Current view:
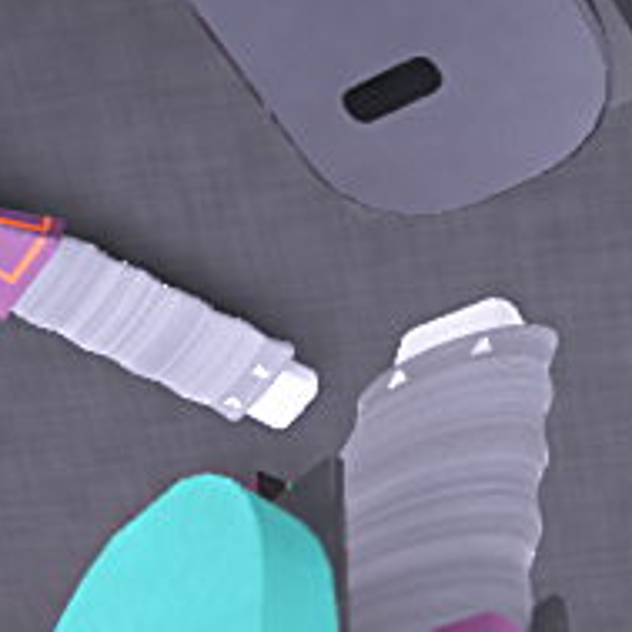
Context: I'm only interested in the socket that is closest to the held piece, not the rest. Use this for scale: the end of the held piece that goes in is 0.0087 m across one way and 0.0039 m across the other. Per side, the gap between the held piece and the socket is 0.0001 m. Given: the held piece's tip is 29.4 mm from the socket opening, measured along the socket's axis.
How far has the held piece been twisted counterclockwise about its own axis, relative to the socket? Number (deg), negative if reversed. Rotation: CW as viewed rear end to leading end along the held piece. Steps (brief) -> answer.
Across its leading end, its midline runs from (410, 358) to (517, 316)
Matched to the socket, that would run from (411, 360) to (517, 315)
So it's rolled about 2° clockwise
=> -2
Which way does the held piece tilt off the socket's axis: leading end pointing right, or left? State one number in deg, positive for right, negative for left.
9
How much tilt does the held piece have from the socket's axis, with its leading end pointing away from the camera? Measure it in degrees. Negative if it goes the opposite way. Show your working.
If it were straight, the held piece would be seen about 45° from end-on
It's seen about 25° from end-on
Its rear end leans 45 - 25 = 20° closer to the camera, so its leading end points farther from the camera
=> 20
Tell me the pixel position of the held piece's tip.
(463, 337)
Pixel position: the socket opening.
(392, 90)
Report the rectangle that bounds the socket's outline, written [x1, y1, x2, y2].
[342, 56, 442, 123]
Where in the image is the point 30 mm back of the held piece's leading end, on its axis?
(406, 597)
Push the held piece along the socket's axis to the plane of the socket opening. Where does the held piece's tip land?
(429, 86)
